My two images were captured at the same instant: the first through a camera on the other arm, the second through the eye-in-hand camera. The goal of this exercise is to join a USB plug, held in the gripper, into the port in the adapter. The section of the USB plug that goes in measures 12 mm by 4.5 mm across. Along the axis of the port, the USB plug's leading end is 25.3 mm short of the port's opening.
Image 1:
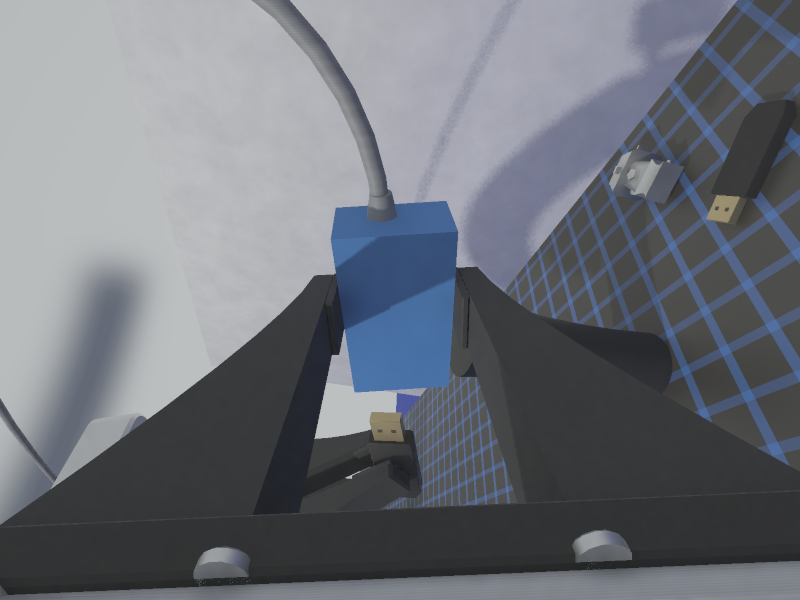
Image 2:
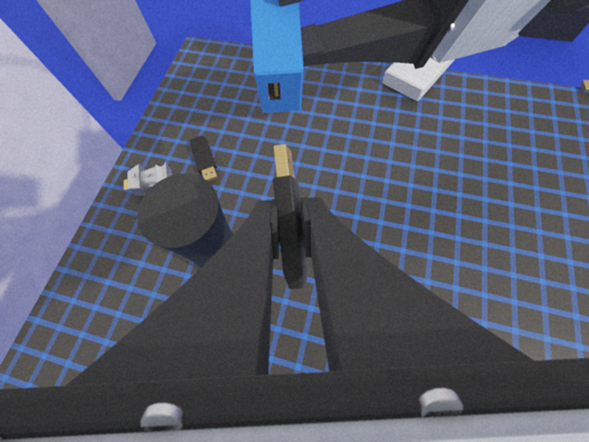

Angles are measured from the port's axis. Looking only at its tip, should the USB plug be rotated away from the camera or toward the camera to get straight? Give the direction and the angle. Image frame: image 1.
Toward the camera, 3°
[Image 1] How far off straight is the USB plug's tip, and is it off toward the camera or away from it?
3°, away from the camera
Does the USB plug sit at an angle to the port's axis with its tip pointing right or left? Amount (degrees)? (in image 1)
left, 5°
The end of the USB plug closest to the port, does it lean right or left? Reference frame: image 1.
It leans left.
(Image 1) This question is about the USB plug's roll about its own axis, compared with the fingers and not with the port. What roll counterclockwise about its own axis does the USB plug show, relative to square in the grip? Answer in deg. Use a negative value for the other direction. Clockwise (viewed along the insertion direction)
+10
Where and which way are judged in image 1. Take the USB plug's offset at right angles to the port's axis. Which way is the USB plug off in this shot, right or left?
It's off to the left.
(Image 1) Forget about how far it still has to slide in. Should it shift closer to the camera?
No
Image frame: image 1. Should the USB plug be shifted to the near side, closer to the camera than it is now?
No
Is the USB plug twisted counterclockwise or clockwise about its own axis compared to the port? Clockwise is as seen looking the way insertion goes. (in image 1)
counterclockwise
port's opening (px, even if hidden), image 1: (391, 365)
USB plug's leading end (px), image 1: (385, 416)
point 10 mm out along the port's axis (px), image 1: (393, 384)
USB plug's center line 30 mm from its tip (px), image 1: (396, 463)
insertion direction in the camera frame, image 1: [-0.05, -0.80, -0.60]
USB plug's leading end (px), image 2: (282, 148)
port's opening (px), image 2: (274, 91)
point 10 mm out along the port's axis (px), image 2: (275, 115)
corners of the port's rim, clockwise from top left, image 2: (266, 83), (279, 82), (281, 99), (269, 100)
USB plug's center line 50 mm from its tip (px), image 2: (297, 278)
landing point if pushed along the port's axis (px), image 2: (279, 86)
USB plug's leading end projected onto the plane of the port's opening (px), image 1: (381, 370)
